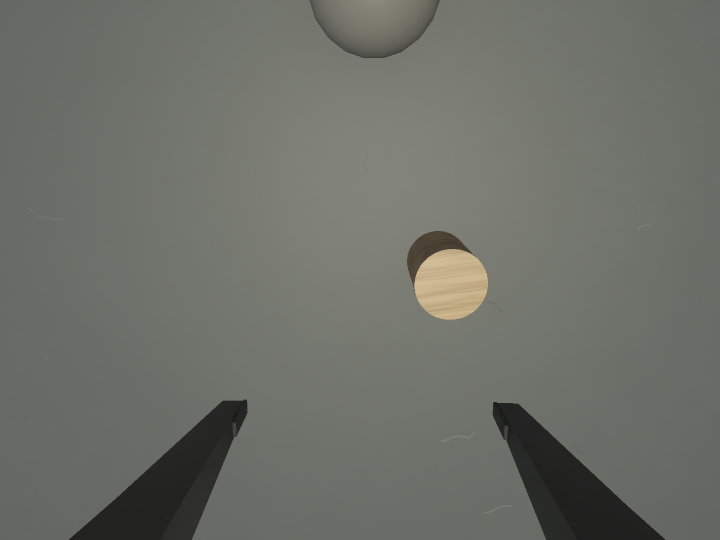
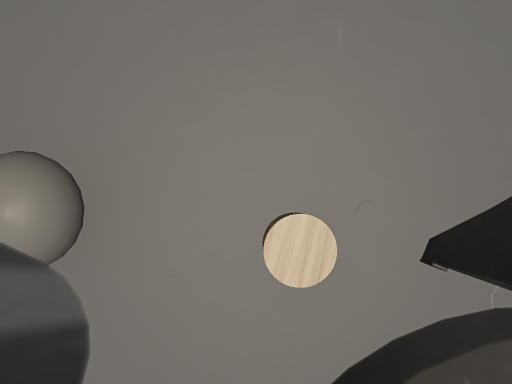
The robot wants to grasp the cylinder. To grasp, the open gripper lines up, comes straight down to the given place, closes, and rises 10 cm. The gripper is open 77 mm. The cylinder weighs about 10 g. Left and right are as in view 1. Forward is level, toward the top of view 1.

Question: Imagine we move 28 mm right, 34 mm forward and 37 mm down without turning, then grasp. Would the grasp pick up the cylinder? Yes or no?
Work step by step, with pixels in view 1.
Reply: Open fingertips: [340, 274] and [551, 275]
Their height above the table: 19 mm
Way in: clear.
The fingers overlap it by 19 mm from their tips.
Width at the pads: 23 mm
Once gripped, the pads press on it head-on.
Weight: about 10 g
Center of mass: [443, 271], 1 mm horizontally from the middle of where it's gripped
The pads can hold that.
Answer: Yes

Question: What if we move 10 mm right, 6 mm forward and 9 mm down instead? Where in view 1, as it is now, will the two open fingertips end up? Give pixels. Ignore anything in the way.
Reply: [283, 377] and [519, 379]
